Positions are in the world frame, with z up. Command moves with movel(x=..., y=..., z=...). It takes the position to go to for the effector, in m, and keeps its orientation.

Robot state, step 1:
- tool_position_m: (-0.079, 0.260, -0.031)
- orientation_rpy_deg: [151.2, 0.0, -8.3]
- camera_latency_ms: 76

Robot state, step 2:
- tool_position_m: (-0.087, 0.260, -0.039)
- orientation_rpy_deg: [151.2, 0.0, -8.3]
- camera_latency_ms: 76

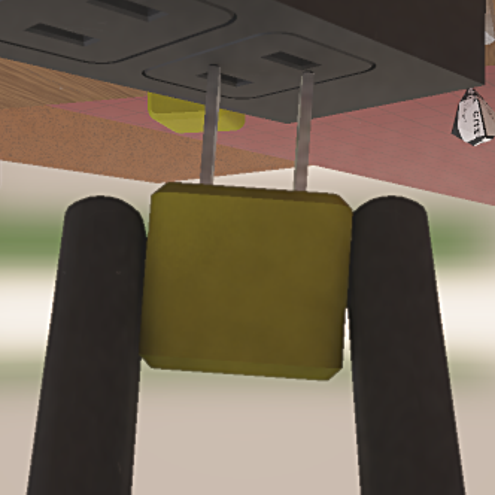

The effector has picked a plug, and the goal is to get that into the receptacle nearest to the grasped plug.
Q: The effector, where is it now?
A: (-0.087, 0.260, -0.039)

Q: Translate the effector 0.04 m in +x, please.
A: movel(x=-0.047, y=0.260, z=-0.039)

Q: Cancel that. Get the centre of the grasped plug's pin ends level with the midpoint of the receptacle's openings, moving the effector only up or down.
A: movel(x=-0.087, y=0.260, z=-0.040)

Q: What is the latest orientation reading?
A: [151.2, 0.0, -8.3]
